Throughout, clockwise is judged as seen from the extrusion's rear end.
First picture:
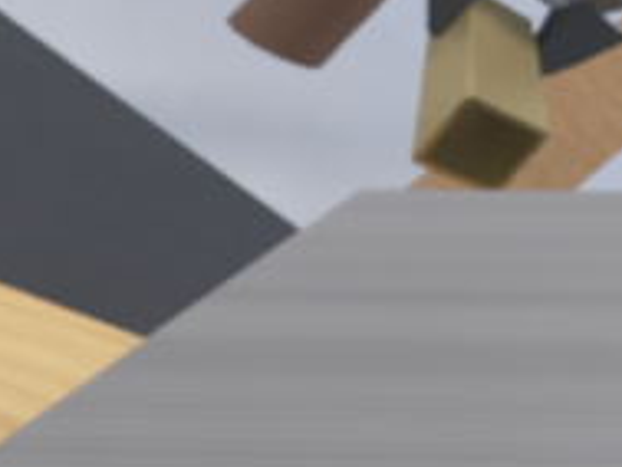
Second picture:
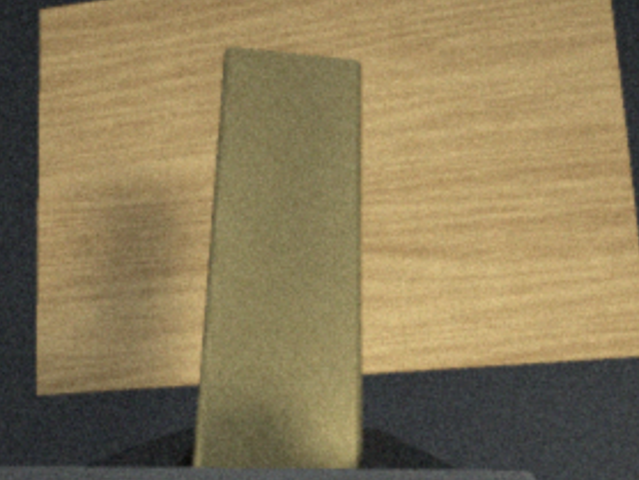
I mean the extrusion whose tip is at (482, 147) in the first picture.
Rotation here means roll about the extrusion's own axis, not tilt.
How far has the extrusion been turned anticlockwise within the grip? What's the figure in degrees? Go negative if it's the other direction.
-8
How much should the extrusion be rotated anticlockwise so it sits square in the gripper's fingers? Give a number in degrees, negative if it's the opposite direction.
8
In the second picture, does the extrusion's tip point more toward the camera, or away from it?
Away
